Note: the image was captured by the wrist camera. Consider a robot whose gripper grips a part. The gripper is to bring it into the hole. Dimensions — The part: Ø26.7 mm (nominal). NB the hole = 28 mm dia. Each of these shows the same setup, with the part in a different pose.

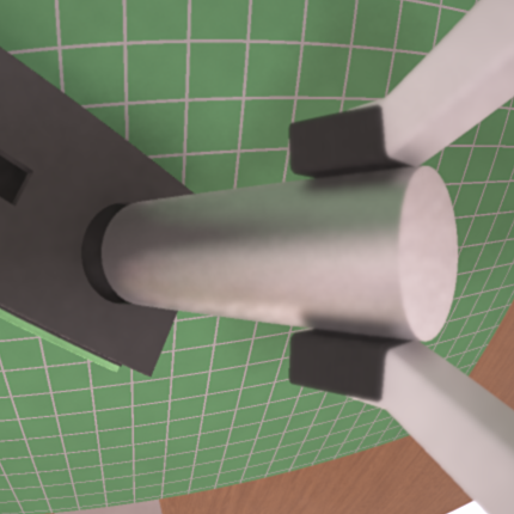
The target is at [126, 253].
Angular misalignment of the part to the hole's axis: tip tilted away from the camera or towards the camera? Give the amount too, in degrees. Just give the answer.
0 degrees
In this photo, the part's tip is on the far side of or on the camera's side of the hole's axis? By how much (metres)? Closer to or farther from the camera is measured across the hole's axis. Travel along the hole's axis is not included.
0.0000 m
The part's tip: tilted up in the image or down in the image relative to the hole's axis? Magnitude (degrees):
0 degrees
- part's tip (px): [145, 253]

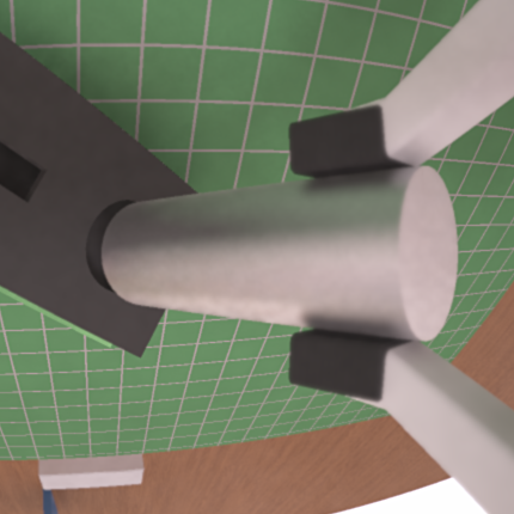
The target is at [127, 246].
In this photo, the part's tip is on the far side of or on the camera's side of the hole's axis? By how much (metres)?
0.0064 m to the camera's side
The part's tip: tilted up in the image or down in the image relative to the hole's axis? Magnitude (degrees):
8 degrees down
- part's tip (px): [145, 253]

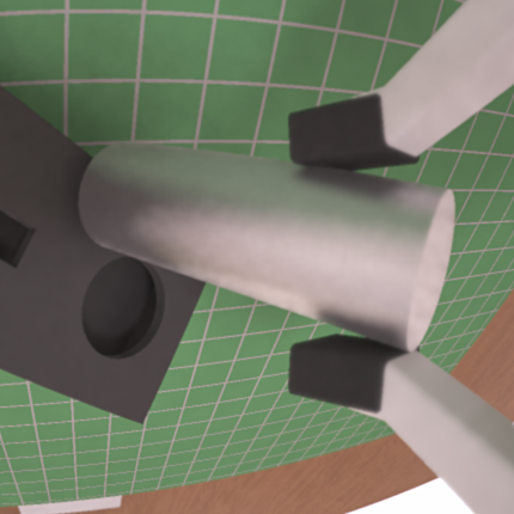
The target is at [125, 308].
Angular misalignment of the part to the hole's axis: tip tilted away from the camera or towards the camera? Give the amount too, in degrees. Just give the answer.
7 degrees towards
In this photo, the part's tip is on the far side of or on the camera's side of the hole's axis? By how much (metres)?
0.0105 m to the camera's side
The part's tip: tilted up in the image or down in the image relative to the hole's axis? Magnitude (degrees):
7 degrees up
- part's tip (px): [122, 195]

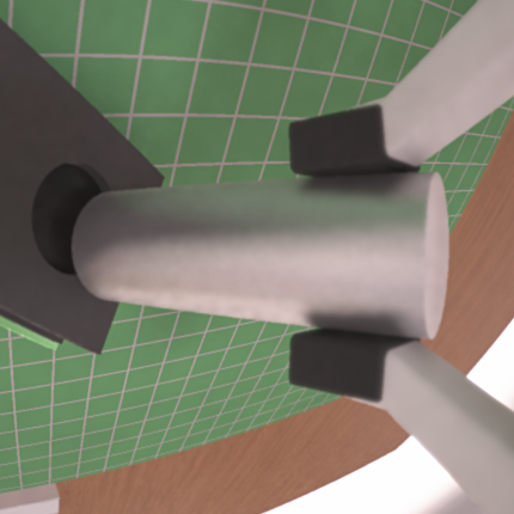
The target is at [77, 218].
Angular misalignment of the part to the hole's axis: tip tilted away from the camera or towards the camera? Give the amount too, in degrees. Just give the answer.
3 degrees away
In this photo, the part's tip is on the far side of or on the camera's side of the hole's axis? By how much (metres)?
0.0062 m to the far side
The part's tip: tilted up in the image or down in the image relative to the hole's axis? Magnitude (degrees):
1 degree down
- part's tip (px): [114, 246]

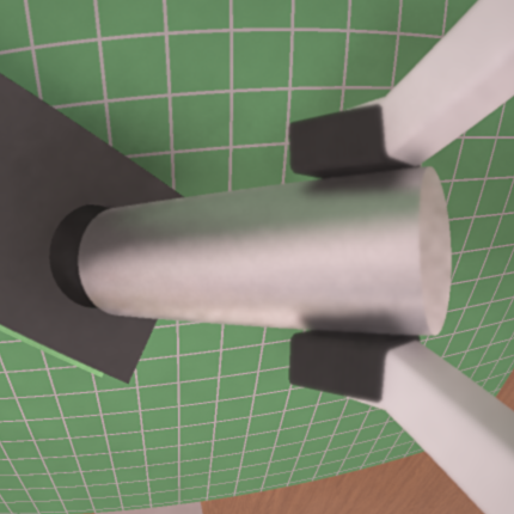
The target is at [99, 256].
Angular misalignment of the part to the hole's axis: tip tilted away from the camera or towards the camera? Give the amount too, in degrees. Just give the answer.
15 degrees towards
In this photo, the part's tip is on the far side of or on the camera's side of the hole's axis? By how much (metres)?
0.0016 m to the far side
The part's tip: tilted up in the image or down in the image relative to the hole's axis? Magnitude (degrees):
2 degrees down
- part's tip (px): [121, 261]

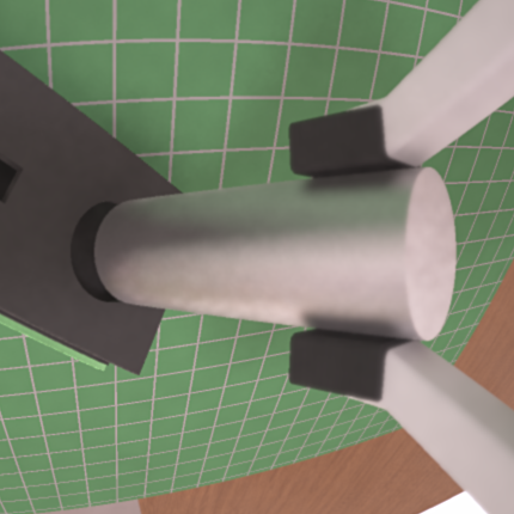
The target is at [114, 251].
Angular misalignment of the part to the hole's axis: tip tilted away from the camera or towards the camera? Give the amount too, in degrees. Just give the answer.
0 degrees
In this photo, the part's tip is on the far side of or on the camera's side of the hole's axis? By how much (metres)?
0.0002 m to the camera's side
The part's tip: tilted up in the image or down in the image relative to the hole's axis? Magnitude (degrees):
0 degrees
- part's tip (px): [138, 252]

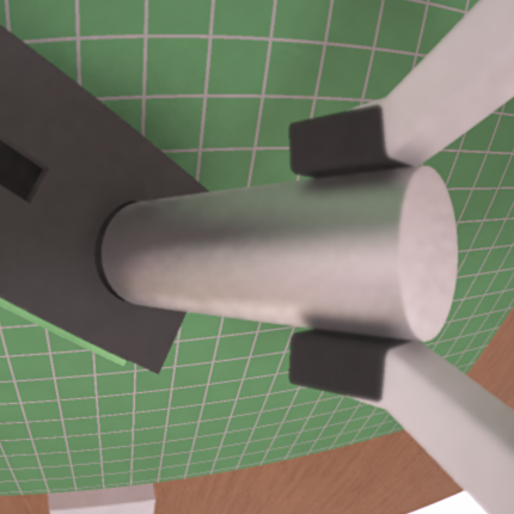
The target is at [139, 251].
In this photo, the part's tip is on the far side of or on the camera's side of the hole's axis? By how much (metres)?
0.0023 m to the camera's side
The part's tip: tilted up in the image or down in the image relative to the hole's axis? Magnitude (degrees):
4 degrees down
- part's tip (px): [145, 253]
